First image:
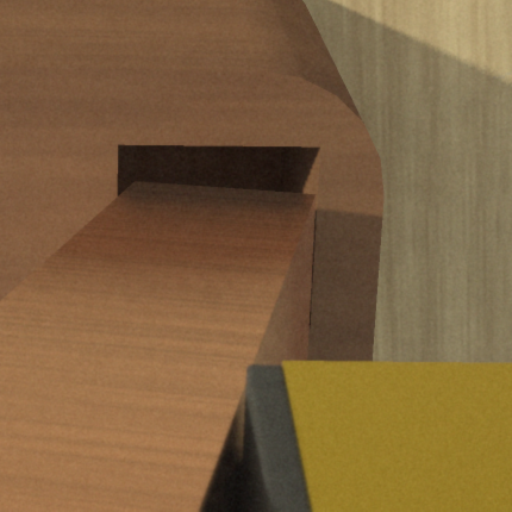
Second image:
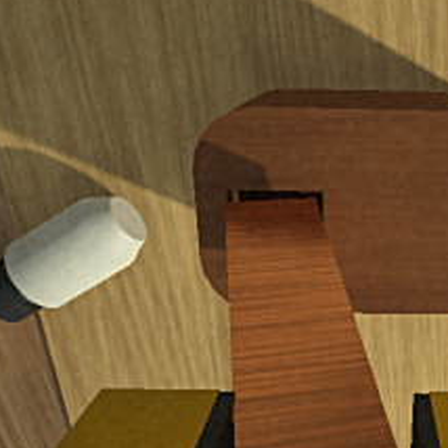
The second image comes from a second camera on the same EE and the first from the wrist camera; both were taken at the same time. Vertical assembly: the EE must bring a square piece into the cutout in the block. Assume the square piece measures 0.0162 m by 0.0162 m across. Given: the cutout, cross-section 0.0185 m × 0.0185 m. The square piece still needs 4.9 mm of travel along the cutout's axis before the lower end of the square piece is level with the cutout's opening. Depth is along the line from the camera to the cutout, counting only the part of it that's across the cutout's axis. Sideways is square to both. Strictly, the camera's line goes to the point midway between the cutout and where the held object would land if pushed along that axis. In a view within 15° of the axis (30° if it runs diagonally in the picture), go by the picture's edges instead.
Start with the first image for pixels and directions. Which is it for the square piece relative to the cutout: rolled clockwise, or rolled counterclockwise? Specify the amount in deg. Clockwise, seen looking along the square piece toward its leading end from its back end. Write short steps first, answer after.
Across its leading end, its midline runs from [139, 268] to [304, 282]
Matched to the cutout, that would run from [139, 268] to [304, 282]
So it's rolled about 0°
Final answer: 0°

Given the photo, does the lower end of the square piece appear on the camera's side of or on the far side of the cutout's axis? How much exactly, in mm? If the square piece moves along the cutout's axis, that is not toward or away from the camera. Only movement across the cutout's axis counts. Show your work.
The first image: leading end at [221, 275], cutout at [216, 239]
The second image: leading end at [272, 237], cutout at [276, 236]
Let g be the gap along the axis, d the offset away from the first image's camera, and s the offset to the right in the first image
s ≈ 0.0 mm
In the first image it looks 3.3 mm out along the axis: 0.42 g + 0.91 d = 3.3
In the second image it looks 0.5 mm out along the axis: 0.33 g - 0.79 d + 0.51 s = 0.5
Solving: g = 4.8 mm, d = 1.4 mm
Final answer: Far side, 1.4 mm

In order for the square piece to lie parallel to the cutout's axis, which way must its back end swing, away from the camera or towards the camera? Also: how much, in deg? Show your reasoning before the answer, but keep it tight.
Leading end at [221, 275]
30 mm back along its center line: [161, 381]
If it were straight, that would be at [249, 467]
The difference has a component of 87.3 px towards the camera
At about 12.77 px/mm, that's 87.3 / 12.77 = 6.8 mm
Its back end leans asin(6.8 / 30) = 13° that way, so its leading end points away from the camera
Final answer: Away, 13°

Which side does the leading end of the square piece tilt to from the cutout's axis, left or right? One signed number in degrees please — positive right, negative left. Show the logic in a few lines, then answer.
Leading end at [221, 275]
30 mm back along its center line: [161, 381]
If it were straight, that would be at [249, 467]
The difference has a component of 74.2 px left
At about 14.52 px/mm, that's 74.2 / 14.52 = 5.1 mm
Its back end leans asin(5.1 / 30) = 10° that way, so its leading end points right
Final answer: 10
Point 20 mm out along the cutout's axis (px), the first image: [231, 344]
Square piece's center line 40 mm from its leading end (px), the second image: [296, 382]
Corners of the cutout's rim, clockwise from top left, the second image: [226, 189], [323, 191], [324, 280], [232, 279]
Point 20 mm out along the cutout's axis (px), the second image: [261, 273]
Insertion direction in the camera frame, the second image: [-0.03, -0.34, 0.94]
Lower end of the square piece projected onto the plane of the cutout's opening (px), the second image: [275, 230]
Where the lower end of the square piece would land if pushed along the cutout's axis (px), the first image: [217, 252]
